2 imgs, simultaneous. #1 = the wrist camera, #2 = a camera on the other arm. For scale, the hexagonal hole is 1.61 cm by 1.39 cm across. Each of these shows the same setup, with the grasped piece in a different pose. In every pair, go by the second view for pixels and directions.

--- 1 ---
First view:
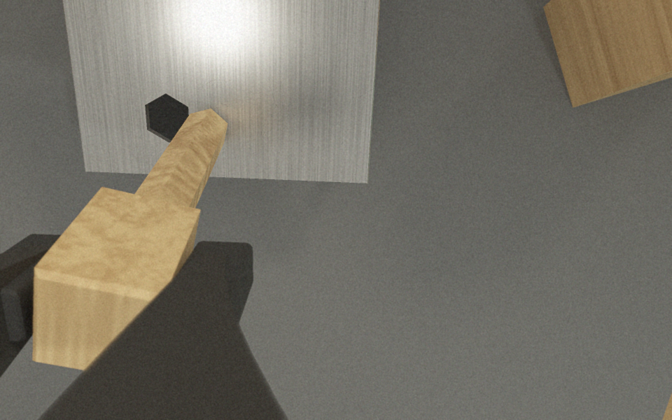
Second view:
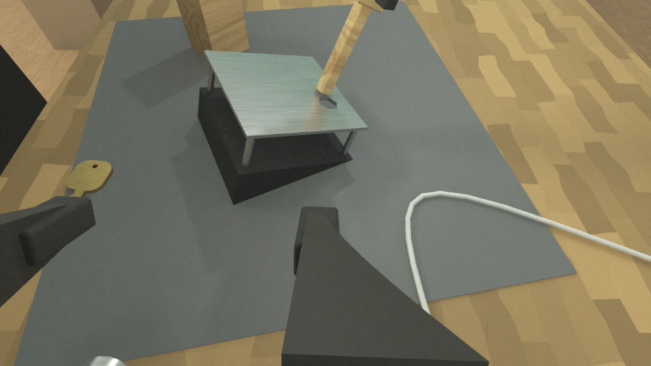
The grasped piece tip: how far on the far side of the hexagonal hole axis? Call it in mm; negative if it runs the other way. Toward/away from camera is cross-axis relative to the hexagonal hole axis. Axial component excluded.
11.7

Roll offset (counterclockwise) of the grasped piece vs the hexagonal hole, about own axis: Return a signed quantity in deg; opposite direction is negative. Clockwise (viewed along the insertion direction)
-14

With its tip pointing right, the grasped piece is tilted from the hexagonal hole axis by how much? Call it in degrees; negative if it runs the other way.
-5

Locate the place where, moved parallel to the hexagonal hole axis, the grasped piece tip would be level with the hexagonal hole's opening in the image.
(322, 92)

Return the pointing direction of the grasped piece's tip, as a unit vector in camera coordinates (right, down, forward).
[-0.41, 0.71, 0.57]

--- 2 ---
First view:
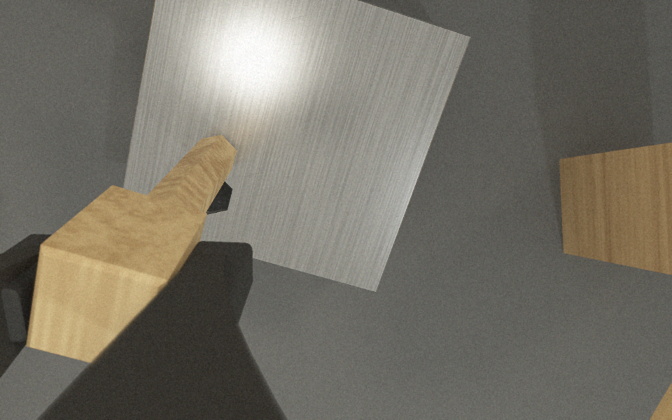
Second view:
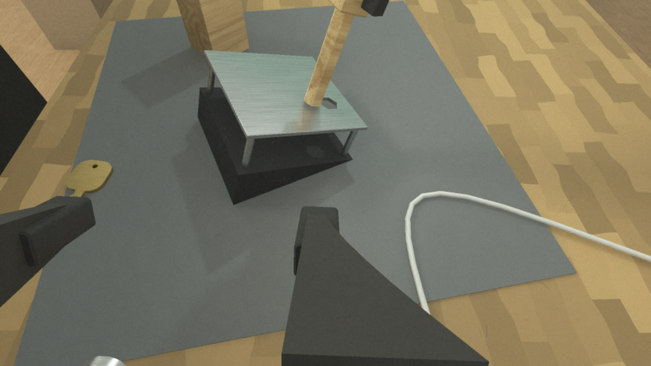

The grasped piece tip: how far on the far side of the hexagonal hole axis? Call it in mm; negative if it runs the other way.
-9.8

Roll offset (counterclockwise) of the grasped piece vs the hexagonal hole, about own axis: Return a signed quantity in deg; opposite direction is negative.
-2

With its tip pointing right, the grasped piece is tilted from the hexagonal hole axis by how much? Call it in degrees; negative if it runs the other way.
0

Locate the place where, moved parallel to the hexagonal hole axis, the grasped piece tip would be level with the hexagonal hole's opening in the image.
(311, 104)

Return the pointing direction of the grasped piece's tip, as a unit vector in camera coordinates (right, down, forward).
[-0.33, 0.69, 0.65]

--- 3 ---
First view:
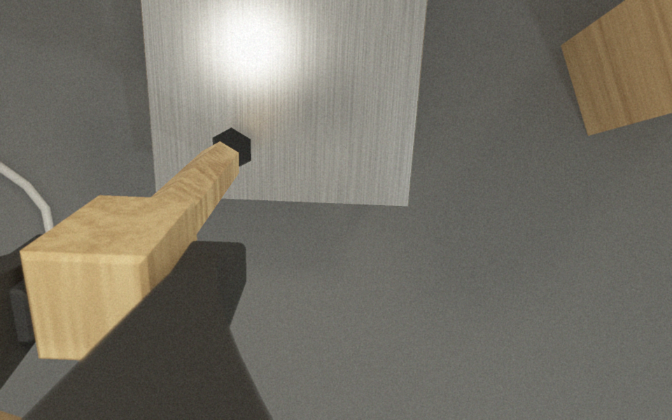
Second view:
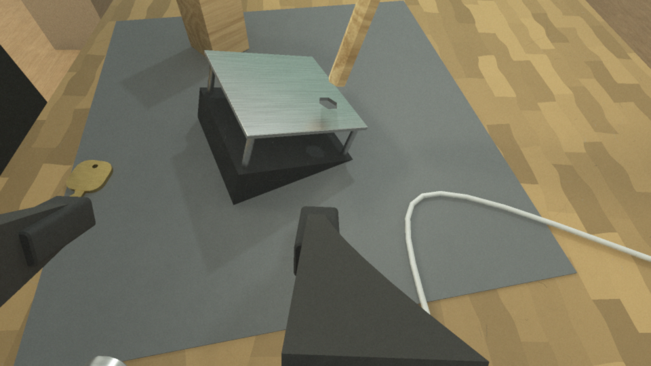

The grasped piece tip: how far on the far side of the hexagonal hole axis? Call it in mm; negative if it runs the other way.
0.0

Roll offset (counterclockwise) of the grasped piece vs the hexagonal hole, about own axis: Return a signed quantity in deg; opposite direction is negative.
0

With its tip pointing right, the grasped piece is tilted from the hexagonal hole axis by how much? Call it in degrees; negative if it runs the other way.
0

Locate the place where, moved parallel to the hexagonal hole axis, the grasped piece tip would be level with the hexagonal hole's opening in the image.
(328, 103)

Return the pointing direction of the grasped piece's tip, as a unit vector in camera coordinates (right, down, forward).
[-0.32, 0.67, 0.68]

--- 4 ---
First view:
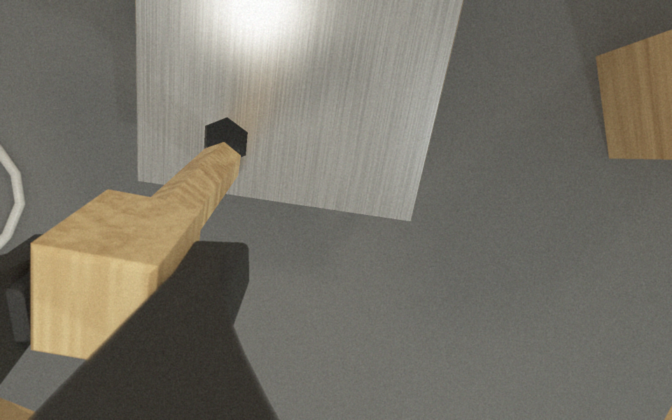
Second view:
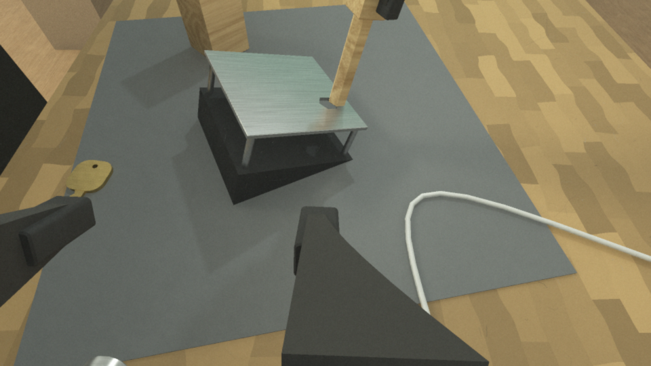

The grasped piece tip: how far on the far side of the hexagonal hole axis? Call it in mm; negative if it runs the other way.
4.1

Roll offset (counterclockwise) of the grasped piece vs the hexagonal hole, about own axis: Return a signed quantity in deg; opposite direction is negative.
-2

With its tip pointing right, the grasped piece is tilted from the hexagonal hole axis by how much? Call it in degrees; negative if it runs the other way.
4

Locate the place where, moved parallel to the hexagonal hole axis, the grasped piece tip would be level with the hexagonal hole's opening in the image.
(336, 103)

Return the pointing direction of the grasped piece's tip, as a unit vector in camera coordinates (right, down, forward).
[-0.23, 0.65, 0.72]
